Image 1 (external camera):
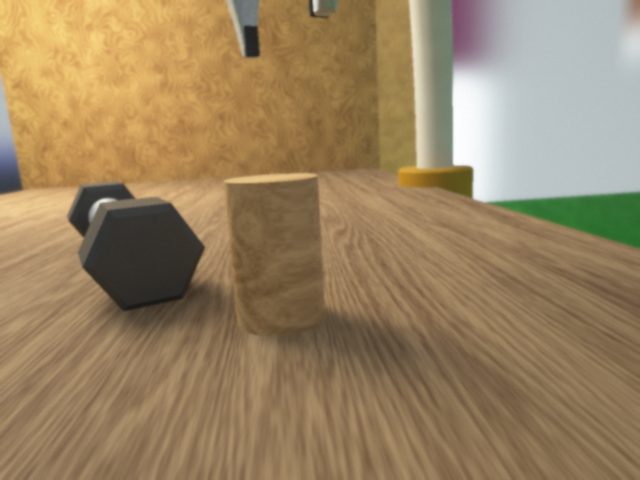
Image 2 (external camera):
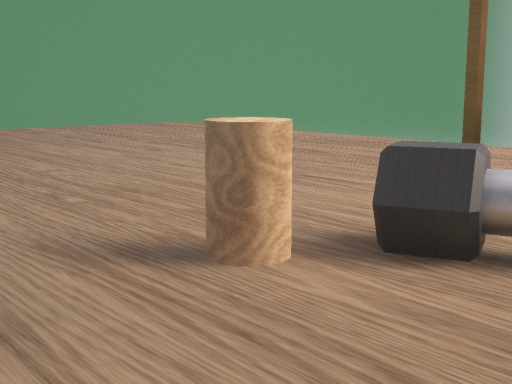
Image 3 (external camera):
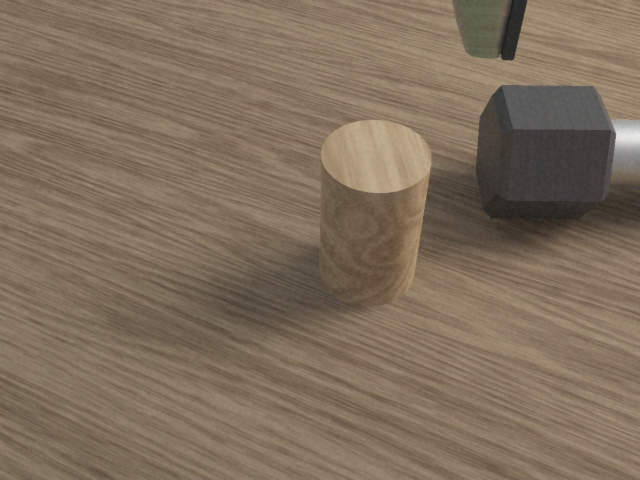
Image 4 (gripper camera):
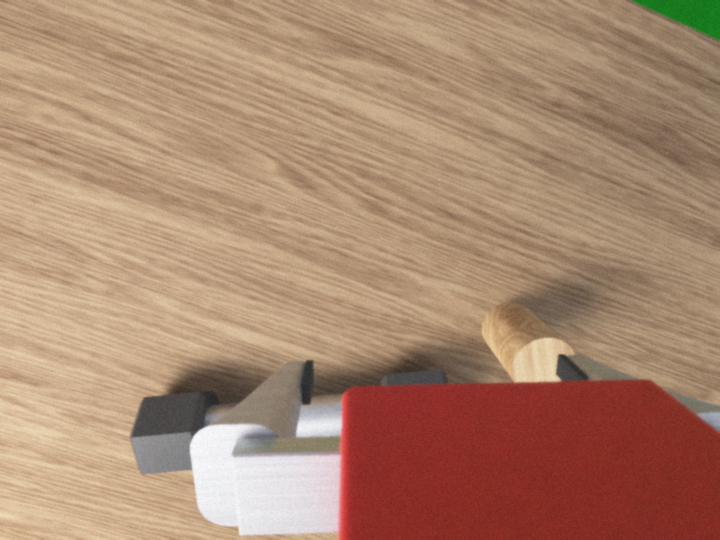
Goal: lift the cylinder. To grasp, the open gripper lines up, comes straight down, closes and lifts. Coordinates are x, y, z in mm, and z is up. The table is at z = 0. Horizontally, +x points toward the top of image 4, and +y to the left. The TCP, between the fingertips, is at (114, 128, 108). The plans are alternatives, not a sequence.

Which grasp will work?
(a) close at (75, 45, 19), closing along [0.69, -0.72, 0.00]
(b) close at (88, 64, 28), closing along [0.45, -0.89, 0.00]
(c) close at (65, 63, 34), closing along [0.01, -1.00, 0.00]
(b)

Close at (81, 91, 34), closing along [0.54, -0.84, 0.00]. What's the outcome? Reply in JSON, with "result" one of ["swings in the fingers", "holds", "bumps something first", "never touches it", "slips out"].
{"result": "bumps something first"}

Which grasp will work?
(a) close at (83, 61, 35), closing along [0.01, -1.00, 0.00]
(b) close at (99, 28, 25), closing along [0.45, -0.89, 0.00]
(a)

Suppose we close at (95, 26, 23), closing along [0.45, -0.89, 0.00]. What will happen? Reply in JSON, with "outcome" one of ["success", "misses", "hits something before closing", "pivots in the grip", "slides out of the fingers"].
{"outcome": "hits something before closing"}

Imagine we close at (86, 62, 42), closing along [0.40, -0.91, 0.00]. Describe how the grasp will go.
It's held firmly, and lifts cleanly.

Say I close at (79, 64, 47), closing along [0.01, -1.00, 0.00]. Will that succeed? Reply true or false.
true
